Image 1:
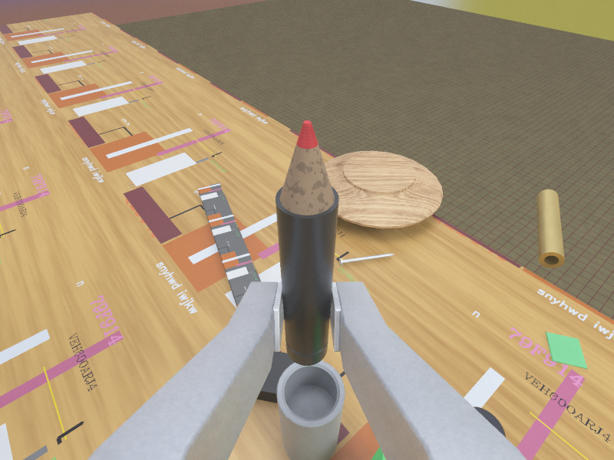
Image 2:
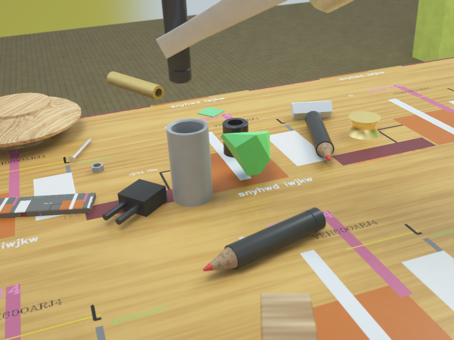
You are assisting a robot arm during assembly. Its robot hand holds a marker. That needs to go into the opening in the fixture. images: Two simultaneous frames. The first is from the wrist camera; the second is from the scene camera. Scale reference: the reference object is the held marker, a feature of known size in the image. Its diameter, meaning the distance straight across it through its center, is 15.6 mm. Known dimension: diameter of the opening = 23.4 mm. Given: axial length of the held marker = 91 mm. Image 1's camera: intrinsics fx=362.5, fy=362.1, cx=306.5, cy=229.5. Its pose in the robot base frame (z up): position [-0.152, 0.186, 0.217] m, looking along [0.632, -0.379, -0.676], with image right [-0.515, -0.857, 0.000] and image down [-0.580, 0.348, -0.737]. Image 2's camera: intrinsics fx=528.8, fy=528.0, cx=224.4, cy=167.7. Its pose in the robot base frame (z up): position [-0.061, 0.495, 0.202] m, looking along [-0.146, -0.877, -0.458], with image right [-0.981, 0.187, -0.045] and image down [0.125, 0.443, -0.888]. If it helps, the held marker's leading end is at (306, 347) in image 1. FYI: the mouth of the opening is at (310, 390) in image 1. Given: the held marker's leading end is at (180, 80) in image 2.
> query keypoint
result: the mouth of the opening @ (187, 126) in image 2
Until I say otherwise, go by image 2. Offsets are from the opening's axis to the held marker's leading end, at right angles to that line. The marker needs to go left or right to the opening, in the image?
Right
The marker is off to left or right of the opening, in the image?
Left
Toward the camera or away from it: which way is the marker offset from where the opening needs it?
Toward
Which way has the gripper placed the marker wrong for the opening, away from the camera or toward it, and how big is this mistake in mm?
Toward the camera, 1.0 mm.
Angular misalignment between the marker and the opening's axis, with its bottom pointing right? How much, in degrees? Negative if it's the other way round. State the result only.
0
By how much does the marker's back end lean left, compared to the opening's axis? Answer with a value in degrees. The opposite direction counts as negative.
0
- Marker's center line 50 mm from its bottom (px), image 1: (307, 256)
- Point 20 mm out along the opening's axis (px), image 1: (311, 368)
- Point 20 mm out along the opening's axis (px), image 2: (184, 99)
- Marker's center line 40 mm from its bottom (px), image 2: (175, 20)
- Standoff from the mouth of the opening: 34.1 mm
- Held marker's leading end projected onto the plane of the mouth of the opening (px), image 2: (184, 126)
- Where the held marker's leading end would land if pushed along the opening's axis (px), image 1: (306, 387)
